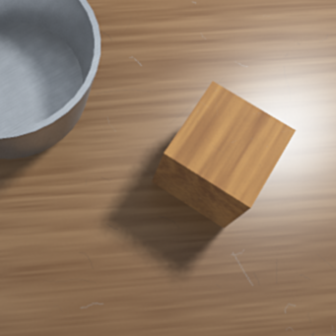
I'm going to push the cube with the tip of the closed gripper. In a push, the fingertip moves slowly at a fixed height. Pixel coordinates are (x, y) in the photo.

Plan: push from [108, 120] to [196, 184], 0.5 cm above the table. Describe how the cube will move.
It slides, and turns counterclockwise by about 20° (seen from above).
